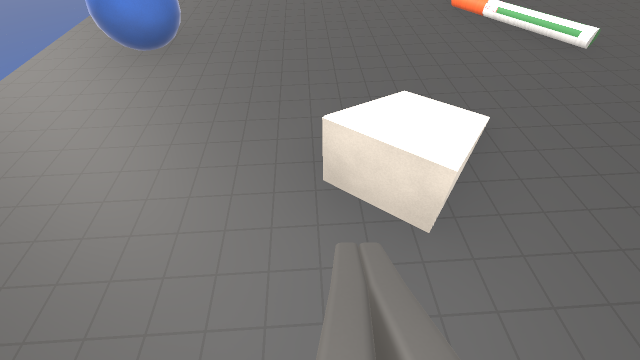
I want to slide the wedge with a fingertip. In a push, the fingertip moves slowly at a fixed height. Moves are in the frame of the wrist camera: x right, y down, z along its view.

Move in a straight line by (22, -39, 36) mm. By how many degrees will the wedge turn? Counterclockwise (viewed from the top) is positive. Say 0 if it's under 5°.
0

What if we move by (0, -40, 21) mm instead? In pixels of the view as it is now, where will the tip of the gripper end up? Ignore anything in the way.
(350, 155)
